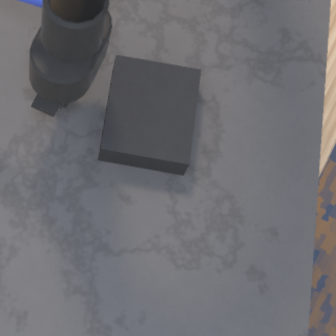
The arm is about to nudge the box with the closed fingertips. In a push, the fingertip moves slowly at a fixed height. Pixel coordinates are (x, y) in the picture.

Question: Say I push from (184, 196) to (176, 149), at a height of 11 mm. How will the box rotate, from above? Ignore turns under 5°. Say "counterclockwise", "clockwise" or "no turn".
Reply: counterclockwise
